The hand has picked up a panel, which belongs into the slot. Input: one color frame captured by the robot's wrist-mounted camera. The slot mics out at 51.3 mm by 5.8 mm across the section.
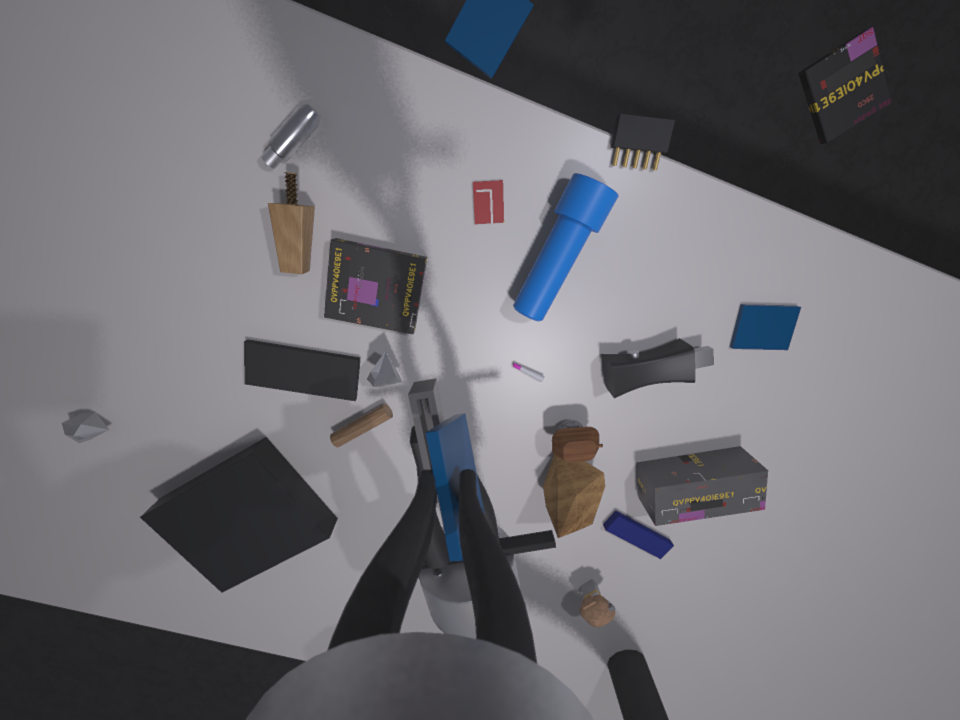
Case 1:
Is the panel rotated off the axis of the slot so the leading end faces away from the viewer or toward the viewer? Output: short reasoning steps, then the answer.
Leading end at (470, 465)
30 mm back along its center line: (451, 487)
If it were straight, that would be at (470, 499)
The difference has a component of 8.4 px toward the viewer
At about 2.24 px/mm, that's 8.4 / 2.24 = 3.8 mm
Its tail end leans asin(3.8 / 30) = 7° that way, so its leading end points away from the viewer
=> Away
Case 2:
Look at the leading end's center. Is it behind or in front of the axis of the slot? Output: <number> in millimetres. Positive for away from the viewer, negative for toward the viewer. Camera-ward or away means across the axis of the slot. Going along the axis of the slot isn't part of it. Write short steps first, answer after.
Leading end at (470, 465), slot at (431, 447)
Gap along the axis ≈ 10.7 mm
Pushed straight in, it lands at (470, 456)
Its miss has a component of 5.8 px away from the viewer
Scale that way ≈ 1.86 px/mm
Offset = 5.8 / 1.86 = 3.1 mm
=> 3.1
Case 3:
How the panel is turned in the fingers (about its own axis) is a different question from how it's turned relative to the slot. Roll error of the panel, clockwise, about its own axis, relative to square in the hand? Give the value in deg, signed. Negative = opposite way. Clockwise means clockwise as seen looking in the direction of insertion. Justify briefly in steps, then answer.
Across its leading end, its midline runs from (460, 413) to (480, 518)
Square in the fingers, that would run from (470, 413) to (470, 517)
So it's rolled about 11° anticlockwise
=> -11
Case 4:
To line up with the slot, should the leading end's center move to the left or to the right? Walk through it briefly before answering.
Leading end at (470, 465), slot at (431, 447)
Gap along the axis ≈ 10.7 mm
Pushed straight in, it lands at (470, 456)
Its miss has a component of 38.7 px to the right
Scale that way ≈ 1.99 px/mm
Offset = 38.7 / 1.99 = 19.4 mm
=> Left
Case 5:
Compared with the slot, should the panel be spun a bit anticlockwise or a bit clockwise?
clockwise
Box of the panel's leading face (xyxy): [455, 412, 485, 518]
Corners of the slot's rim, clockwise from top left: (416, 399), (427, 397), (446, 492), (435, 494)
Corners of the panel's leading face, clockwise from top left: (455, 414), (465, 412), (485, 517), (474, 518)
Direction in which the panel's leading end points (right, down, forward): [0.25, -0.05, 0.97]
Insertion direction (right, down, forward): [-0.01, -0.20, 0.98]
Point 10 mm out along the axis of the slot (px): (430, 455)
